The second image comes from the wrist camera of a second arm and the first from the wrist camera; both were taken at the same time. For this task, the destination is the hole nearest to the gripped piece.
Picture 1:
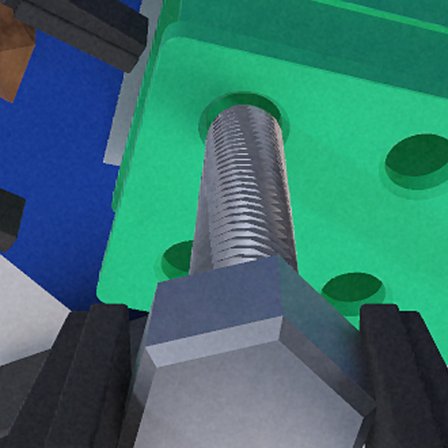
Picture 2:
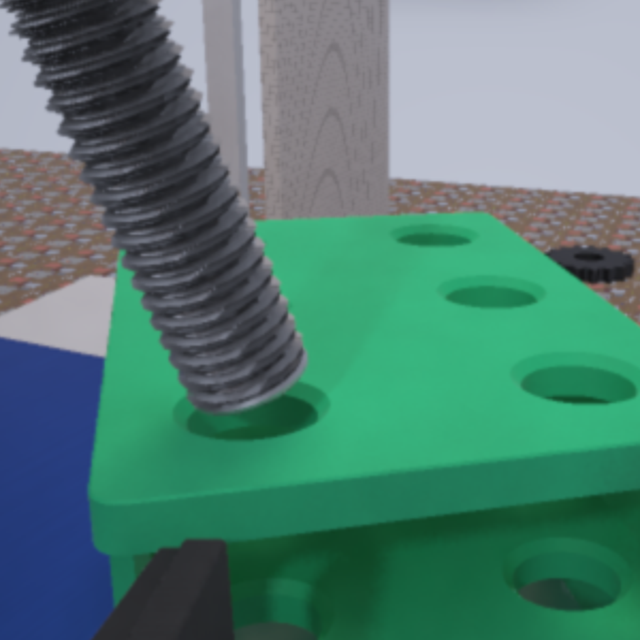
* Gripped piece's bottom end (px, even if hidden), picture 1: (244, 138)
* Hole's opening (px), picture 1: (244, 128)
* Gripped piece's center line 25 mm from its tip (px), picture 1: (244, 173)
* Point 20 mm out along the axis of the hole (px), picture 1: (244, 177)
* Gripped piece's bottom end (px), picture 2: (251, 380)
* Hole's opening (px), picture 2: (252, 406)
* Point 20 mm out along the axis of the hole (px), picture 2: (247, 286)
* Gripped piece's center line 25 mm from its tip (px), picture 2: (189, 241)
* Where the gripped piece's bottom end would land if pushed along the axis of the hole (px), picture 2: (252, 406)
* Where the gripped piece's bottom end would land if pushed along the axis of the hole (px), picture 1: (244, 128)
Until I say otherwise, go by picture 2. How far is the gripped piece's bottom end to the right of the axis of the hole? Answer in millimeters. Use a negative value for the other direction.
0.0
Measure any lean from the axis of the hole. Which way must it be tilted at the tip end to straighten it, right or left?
left
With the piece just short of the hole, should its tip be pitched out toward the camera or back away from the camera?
Out toward the camera
